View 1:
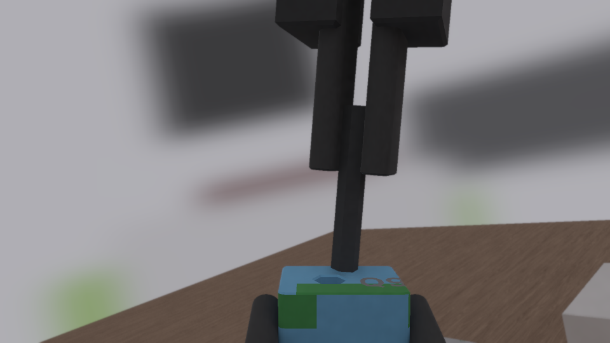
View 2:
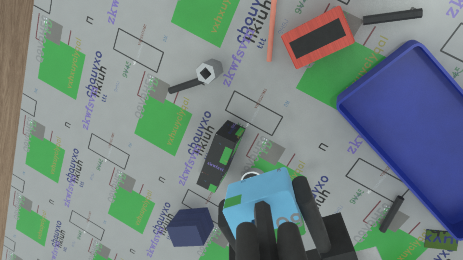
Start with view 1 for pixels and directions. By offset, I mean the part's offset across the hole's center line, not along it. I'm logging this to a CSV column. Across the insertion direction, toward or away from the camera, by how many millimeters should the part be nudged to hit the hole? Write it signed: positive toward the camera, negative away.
10
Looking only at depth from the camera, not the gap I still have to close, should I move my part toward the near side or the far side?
Toward the near side.
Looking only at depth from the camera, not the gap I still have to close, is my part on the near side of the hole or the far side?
It's on the far side.
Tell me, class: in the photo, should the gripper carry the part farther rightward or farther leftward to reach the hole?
It should carry it farther leftward.
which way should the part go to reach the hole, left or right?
left
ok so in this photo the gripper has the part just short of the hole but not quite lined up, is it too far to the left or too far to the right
too far to the right
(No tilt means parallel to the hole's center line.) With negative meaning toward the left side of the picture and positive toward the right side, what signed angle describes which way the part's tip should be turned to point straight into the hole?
+4°
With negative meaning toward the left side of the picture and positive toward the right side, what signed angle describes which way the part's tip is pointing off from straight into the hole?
-4°
